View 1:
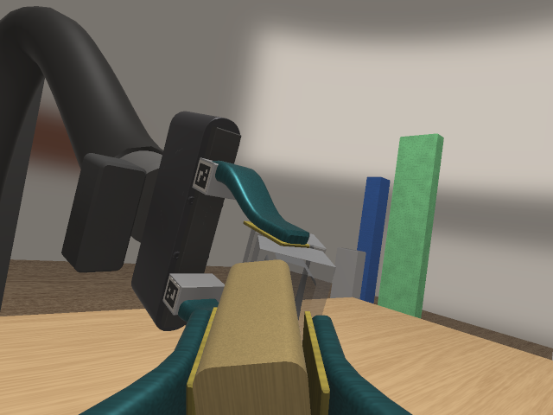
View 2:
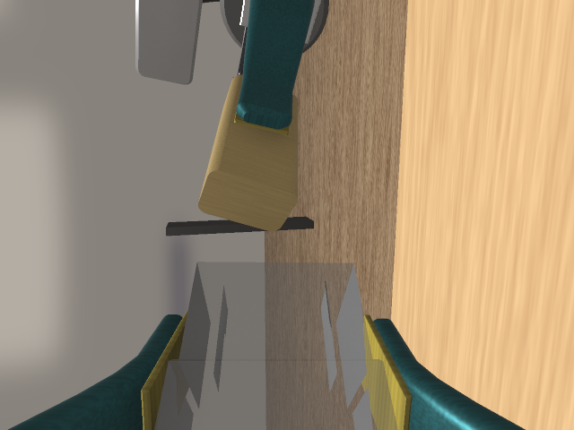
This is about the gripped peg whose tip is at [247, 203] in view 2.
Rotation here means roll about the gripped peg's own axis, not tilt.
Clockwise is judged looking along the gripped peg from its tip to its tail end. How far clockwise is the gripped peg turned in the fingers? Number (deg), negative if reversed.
8
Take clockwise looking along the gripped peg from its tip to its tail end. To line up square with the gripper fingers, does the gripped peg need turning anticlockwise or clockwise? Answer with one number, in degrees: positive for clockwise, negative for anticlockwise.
-8
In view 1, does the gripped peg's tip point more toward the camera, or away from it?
away
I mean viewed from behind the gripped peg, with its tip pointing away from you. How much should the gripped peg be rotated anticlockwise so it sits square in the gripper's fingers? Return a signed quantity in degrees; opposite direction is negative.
-8
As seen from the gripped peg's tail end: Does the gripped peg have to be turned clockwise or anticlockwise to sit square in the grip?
clockwise
